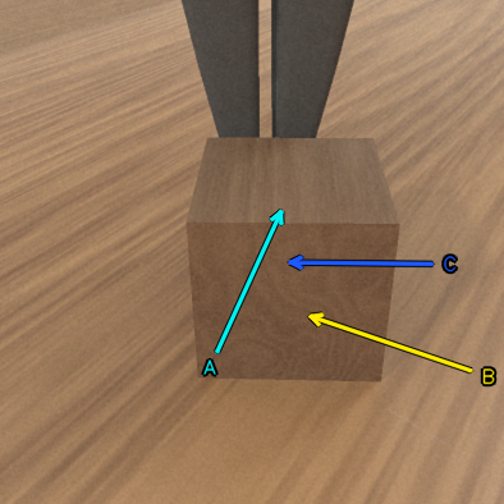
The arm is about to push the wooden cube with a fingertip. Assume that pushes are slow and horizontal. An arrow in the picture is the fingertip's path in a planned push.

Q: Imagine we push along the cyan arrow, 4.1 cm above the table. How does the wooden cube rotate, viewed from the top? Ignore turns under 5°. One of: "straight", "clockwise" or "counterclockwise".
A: straight
